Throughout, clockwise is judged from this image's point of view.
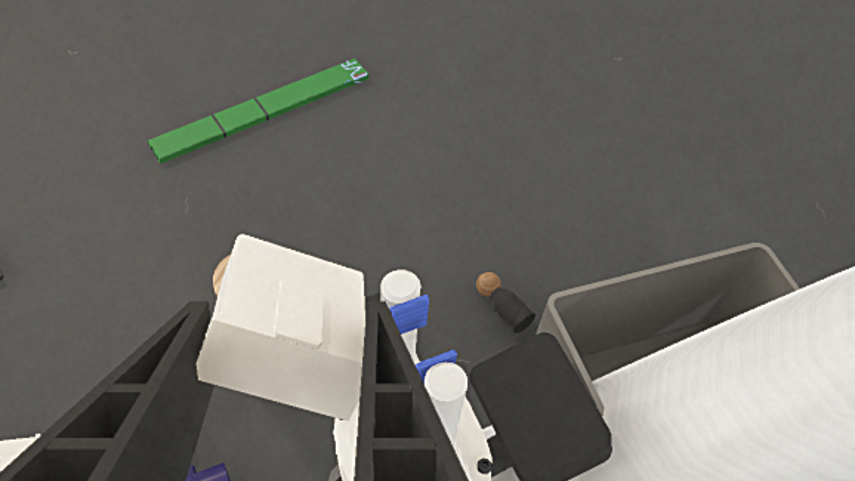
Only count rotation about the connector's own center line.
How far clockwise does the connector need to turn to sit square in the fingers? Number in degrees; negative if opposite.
-22
